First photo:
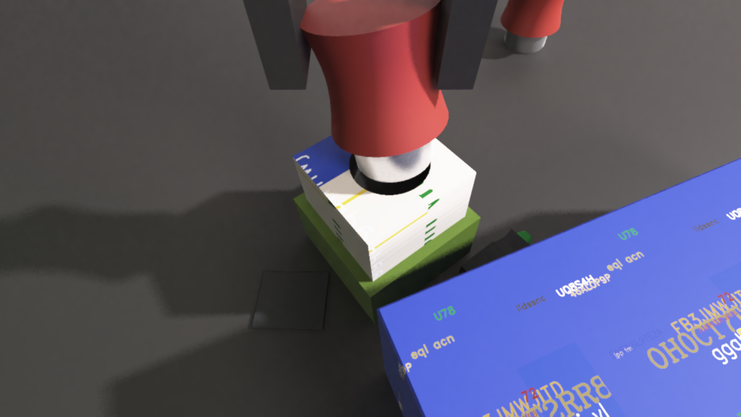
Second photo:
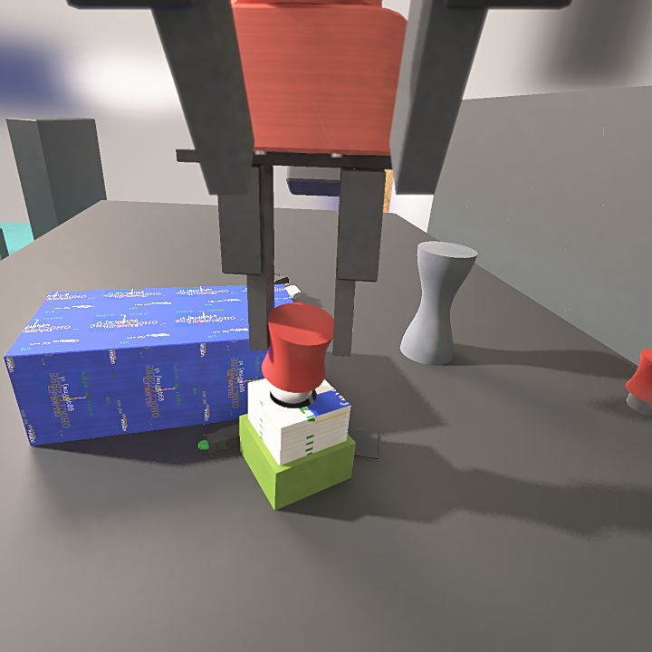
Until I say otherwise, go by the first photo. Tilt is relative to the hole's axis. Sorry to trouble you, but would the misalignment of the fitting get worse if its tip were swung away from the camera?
No

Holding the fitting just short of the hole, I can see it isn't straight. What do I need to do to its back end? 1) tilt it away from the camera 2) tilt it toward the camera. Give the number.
2

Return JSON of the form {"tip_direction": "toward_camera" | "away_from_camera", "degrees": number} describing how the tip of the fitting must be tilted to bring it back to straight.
{"tip_direction": "away_from_camera", "degrees": 10.1}

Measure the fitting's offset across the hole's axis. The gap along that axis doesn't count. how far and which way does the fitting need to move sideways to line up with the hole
2.0 mm left

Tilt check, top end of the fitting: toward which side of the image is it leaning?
Left

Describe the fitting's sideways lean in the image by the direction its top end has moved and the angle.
Left, 7.1°

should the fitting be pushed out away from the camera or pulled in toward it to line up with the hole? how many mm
pushed out away from the camera, 1.1 mm

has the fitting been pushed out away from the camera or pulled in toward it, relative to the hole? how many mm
pulled in toward the camera, 1.1 mm
